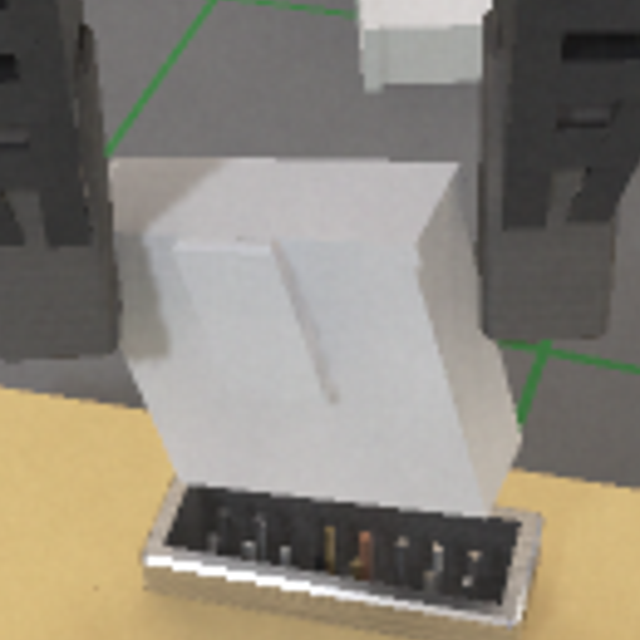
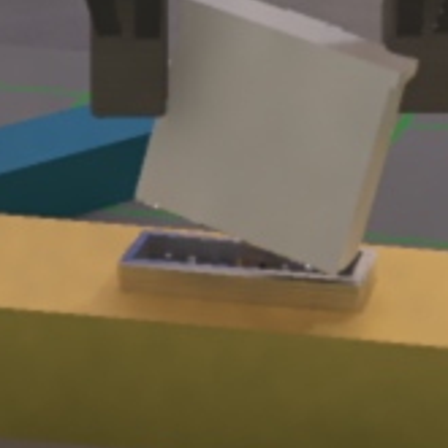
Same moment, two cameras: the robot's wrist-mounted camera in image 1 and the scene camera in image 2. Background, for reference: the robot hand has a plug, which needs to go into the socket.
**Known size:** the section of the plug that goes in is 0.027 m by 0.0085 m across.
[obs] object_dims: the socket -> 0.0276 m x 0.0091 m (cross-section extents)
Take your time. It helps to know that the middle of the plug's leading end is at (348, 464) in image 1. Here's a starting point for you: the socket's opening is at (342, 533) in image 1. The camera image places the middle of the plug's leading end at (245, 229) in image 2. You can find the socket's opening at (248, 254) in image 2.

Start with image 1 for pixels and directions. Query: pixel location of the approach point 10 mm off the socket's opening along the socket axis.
(340, 445)

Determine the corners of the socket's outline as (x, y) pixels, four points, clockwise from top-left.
(195, 467), (521, 521), (501, 605), (162, 545)

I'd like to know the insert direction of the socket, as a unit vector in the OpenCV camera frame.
[0.03, 0.69, 0.72]

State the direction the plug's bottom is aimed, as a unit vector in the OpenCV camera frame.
[0.27, 0.69, 0.67]

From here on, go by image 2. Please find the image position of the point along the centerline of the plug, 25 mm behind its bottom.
(297, 41)

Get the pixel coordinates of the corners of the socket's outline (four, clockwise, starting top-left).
(149, 233), (363, 251), (351, 277), (131, 258)

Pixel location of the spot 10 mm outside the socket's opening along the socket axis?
(249, 178)

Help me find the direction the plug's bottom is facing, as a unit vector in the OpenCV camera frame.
[-0.26, 0.94, 0.21]

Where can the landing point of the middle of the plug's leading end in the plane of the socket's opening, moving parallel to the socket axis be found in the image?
(244, 264)

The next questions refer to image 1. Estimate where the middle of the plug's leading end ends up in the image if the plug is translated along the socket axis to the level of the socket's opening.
(349, 503)

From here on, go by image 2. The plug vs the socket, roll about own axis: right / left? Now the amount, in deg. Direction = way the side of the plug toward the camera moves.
Left, 9 deg

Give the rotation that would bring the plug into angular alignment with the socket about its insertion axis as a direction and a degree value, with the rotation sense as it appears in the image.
anticlockwise 9 deg

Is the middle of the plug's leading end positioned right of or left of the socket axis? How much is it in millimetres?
Left, 0.4 mm

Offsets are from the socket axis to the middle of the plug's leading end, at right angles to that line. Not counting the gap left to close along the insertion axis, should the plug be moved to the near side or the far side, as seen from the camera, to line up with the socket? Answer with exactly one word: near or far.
far

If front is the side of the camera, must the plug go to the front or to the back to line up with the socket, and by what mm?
To the back, 3.3 mm.

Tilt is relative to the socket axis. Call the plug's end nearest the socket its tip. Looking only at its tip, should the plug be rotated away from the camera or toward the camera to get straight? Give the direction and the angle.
Toward the camera, 2°

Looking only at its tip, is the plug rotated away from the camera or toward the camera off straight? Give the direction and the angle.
Away from the camera, 2°

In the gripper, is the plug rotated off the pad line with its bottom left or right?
Left

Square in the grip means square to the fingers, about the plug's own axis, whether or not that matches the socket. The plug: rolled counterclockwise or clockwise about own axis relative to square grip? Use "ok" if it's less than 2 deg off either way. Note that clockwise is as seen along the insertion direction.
Clockwise
